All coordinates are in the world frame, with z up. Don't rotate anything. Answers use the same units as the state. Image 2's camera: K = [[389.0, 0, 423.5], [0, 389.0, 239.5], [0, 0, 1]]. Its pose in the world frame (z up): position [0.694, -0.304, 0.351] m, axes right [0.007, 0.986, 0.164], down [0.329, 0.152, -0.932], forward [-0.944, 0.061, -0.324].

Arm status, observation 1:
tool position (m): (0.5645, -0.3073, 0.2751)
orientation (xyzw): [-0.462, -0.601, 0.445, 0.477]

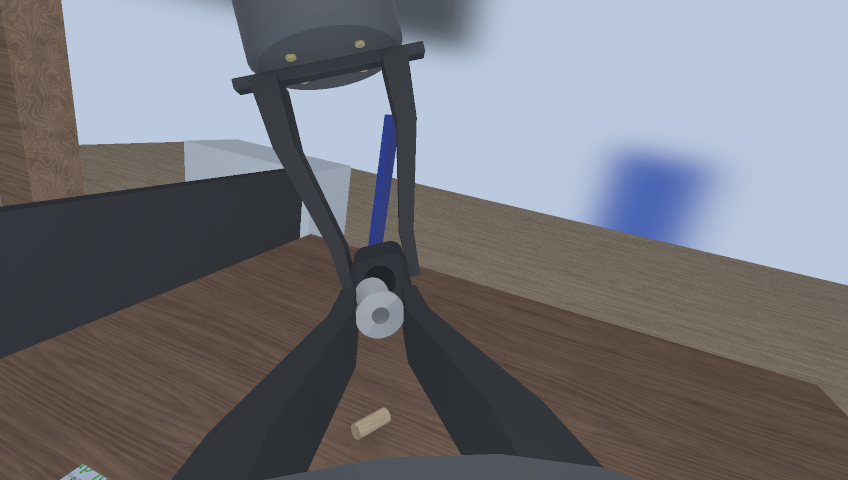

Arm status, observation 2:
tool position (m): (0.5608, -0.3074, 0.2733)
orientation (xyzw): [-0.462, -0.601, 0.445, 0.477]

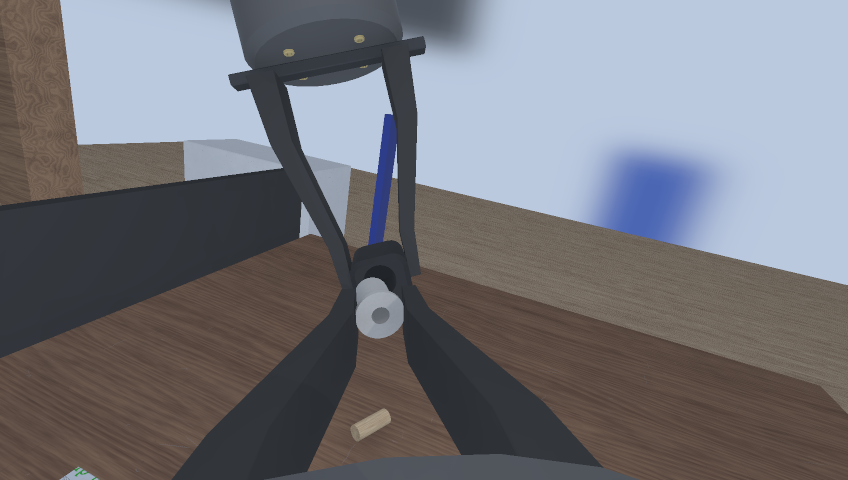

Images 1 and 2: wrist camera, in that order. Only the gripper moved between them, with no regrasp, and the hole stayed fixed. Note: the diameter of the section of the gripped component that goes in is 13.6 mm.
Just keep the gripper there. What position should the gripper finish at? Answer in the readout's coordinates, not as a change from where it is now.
(0.5608, -0.3074, 0.2733)

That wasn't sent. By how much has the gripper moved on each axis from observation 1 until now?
(-0.0037, -0.0001, -0.0018)
